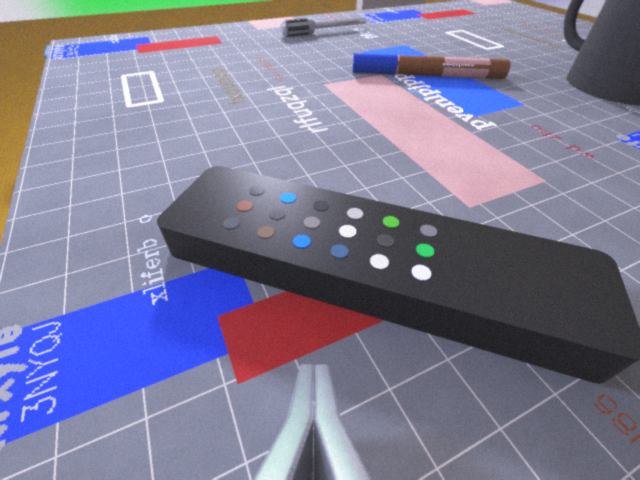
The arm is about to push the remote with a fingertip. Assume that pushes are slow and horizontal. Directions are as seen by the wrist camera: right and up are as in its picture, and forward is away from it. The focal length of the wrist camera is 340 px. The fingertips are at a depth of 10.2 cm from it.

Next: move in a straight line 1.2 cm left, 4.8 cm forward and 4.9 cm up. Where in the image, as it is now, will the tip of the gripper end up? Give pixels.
(289, 233)

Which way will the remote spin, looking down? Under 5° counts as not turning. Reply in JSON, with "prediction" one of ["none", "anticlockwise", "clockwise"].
{"prediction": "clockwise"}

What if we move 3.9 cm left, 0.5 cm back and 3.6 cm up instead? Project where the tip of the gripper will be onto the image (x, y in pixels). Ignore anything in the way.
(175, 275)

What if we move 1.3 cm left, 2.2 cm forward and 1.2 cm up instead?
(278, 334)

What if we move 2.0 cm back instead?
(312, 433)
